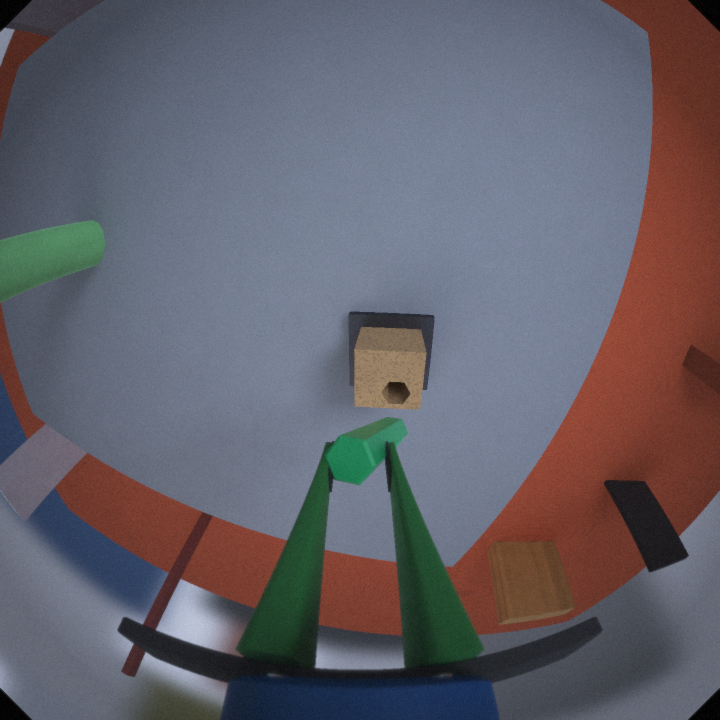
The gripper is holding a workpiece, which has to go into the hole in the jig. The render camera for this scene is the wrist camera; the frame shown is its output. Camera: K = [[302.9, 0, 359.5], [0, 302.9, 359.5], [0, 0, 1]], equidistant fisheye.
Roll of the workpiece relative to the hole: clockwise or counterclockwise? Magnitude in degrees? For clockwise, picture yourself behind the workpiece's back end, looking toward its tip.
clockwise, 1°
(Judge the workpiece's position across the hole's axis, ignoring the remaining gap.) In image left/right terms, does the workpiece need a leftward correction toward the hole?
No
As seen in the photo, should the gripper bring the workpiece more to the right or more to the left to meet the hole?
It should bring it more to the right.
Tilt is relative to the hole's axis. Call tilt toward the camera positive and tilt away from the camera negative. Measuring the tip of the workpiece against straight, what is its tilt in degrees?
-31°
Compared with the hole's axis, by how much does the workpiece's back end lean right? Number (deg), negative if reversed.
-9
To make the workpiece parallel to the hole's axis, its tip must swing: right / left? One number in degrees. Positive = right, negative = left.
-9
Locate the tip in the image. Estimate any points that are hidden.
[393, 430]
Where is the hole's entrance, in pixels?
[395, 393]
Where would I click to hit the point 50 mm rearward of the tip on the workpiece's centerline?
[379, 440]
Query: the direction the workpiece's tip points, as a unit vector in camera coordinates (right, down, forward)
[0.28, 0.11, 0.96]
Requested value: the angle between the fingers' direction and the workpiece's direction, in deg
30°
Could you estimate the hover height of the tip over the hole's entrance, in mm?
53 mm
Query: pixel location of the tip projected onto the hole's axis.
[395, 429]
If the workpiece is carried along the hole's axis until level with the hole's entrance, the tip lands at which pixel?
[394, 394]
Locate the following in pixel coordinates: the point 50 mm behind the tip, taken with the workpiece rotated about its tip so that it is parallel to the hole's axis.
[391, 478]
